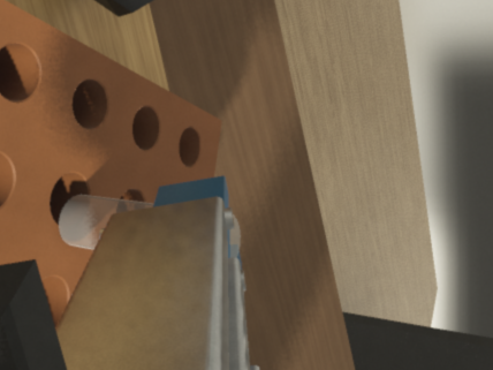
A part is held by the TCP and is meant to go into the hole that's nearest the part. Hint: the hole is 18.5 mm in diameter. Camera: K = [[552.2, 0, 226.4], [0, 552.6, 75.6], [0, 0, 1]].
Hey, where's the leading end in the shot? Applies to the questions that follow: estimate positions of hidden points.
[76, 219]
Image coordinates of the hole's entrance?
[71, 199]
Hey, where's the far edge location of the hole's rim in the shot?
[89, 201]
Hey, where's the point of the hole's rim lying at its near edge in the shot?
[51, 196]
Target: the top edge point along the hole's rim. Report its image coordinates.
[75, 173]
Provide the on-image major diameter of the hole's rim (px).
54
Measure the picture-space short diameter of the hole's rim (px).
37
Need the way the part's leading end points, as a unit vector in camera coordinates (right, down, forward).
[-0.85, 0.02, 0.53]
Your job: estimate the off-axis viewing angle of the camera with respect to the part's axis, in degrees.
44
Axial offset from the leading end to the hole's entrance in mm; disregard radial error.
1 mm
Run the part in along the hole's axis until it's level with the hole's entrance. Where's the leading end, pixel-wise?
[75, 219]
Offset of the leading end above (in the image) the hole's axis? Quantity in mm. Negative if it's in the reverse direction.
-7
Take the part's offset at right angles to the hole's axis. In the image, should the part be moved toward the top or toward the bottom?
Top
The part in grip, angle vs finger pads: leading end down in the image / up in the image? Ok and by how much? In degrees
0°
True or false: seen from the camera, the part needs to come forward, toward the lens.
True
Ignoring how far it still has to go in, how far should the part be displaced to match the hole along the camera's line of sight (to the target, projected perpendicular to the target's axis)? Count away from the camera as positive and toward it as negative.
-4 mm
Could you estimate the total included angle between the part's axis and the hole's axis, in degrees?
3
